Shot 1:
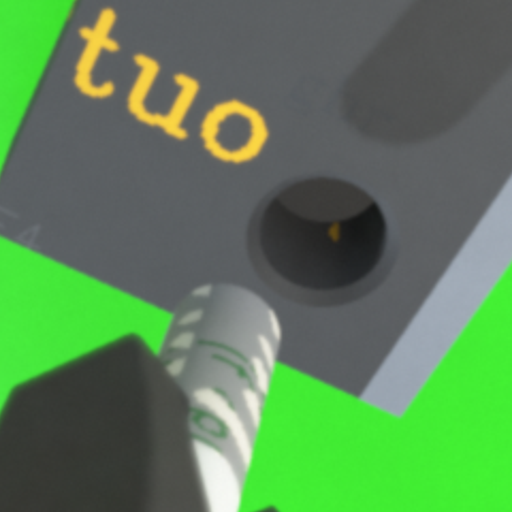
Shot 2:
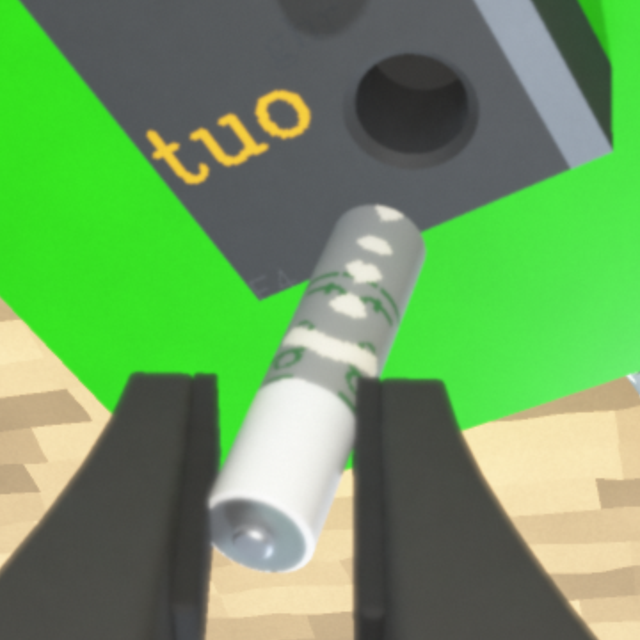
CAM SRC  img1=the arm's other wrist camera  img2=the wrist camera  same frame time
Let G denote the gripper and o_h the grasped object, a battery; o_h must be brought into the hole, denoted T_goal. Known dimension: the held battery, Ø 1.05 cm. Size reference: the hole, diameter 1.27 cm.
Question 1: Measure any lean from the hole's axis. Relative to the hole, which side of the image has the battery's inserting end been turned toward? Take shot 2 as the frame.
Right
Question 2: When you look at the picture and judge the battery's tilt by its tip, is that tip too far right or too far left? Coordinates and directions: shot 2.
The tip is too far right.
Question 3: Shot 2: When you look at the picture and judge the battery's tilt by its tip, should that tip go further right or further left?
The tip should go further left.
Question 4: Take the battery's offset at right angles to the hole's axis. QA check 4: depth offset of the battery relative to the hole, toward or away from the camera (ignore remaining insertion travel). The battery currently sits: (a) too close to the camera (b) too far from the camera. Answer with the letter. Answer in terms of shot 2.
b
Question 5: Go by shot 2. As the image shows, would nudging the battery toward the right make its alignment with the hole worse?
No
